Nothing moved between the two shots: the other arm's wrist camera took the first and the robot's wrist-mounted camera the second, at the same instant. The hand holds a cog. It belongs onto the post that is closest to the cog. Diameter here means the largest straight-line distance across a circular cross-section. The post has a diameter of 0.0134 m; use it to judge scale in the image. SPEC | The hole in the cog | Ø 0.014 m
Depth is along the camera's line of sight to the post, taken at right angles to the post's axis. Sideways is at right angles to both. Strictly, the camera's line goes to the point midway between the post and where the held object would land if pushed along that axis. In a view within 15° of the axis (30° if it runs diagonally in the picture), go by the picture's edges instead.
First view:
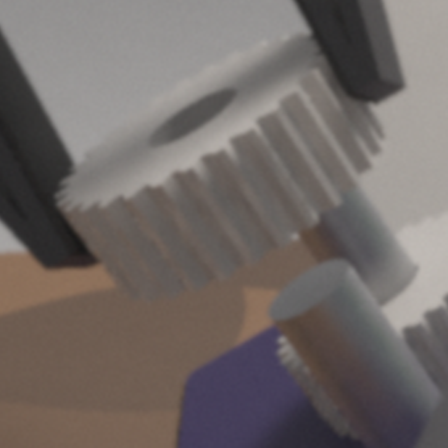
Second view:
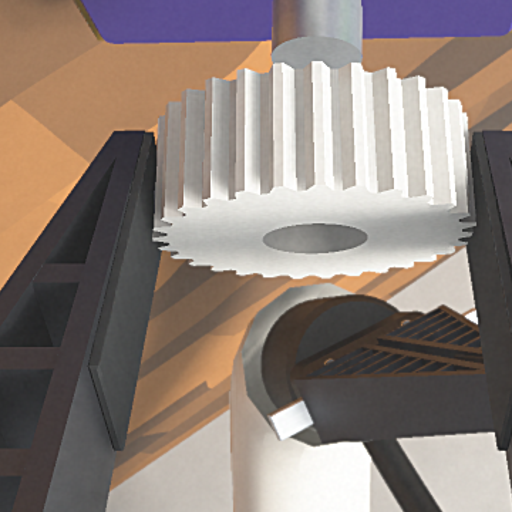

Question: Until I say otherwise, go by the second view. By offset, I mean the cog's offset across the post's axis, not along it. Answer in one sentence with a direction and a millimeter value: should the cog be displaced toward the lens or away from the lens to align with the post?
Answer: It should be displaced 3.4 mm away from the lens.
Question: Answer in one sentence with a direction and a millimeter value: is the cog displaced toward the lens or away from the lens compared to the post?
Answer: It is displaced 3.4 mm toward the lens.
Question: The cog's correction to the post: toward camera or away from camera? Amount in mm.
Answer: Away from camera, 3.4 mm.
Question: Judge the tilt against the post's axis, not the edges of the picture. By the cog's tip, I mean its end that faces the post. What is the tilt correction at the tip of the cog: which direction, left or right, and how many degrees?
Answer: Right, 2°
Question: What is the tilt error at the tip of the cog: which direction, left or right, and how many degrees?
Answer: Left, 2°
